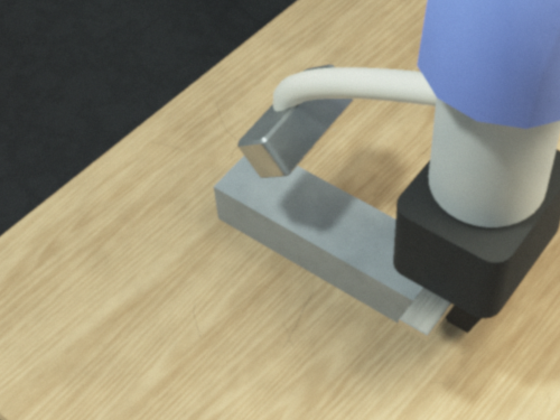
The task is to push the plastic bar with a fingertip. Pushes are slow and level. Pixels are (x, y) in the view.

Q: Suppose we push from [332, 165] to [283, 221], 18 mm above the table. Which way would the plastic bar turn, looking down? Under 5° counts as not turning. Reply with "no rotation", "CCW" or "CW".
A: CCW
